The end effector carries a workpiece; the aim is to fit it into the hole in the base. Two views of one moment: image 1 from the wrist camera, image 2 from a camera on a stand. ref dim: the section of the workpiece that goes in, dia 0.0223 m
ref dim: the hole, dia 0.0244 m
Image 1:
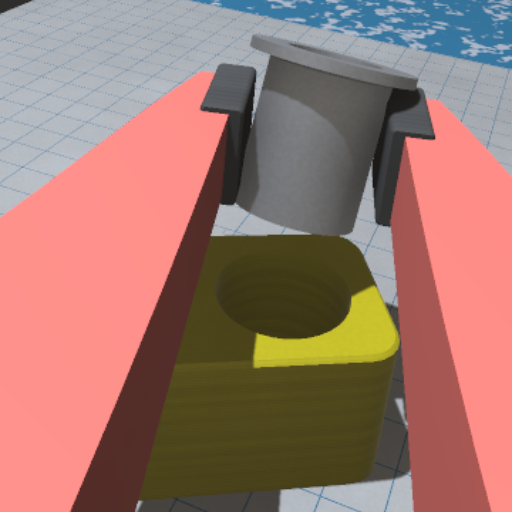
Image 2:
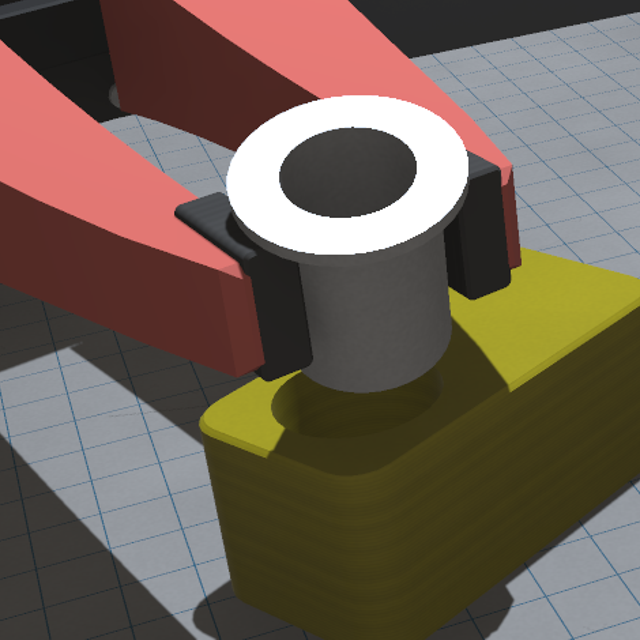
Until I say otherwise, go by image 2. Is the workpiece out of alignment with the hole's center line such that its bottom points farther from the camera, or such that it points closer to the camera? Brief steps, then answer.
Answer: If it were straight, the workpiece would be seen about 63° from end-on
It's seen about 44° from end-on
Its upper end leans 63 - 44 = 19° closer to the camera, so its bottom points farther from the camera
=> farther
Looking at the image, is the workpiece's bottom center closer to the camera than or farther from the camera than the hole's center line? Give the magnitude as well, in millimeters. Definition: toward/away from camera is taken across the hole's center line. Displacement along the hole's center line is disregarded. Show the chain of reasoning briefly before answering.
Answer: Image 2: bottom at (369, 331), hole at (357, 393)
Image 1: bottom at (293, 212), hole at (283, 291)
Let g be the gap along the axis, d the offset away from image 2's camera, and s the offset to the right in image 2
s ≈ 3.0 mm
In image 2 it looks 8.0 mm out along the axis: 0.88 g + 0.47 d = 8.0
In image 1 it looks 13.9 mm out along the axis: 0.79 g - 0.55 d + 0.27 s = 13.9
Solving: g = 12.3 mm, d = -6.1 mm
=> 6.1 mm closer
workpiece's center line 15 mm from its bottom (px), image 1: (314, 132)
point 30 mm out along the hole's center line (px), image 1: (302, 143)
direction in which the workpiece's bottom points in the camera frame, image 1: [-0.25, 0.96, 0.10]
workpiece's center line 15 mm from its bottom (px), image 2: (359, 252)
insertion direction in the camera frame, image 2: [0.08, 0.91, 0.41]
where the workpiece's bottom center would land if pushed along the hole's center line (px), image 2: (382, 410)
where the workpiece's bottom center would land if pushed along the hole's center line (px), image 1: (286, 268)
